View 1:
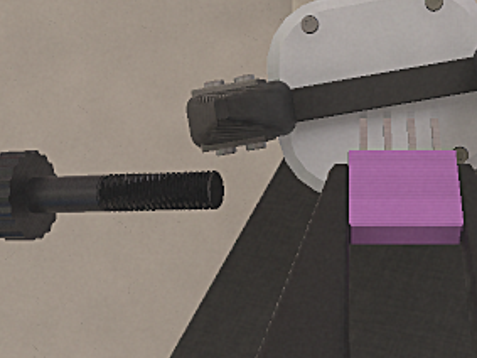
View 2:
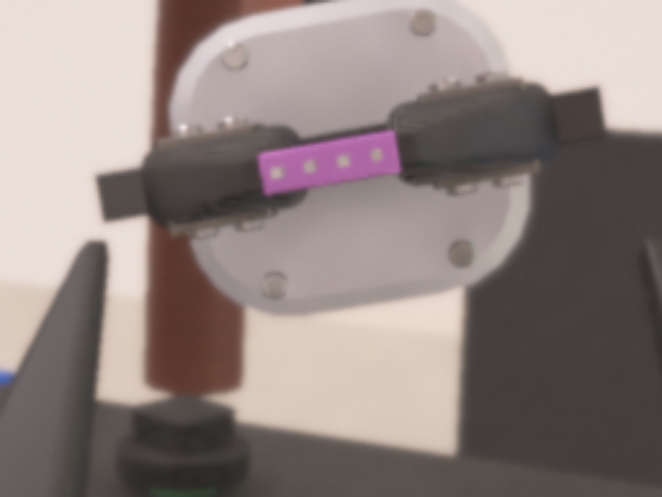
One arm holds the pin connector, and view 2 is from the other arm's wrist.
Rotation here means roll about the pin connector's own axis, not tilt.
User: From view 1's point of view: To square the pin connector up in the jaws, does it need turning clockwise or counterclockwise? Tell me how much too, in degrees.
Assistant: 0°
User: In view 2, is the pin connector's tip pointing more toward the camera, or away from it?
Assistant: toward
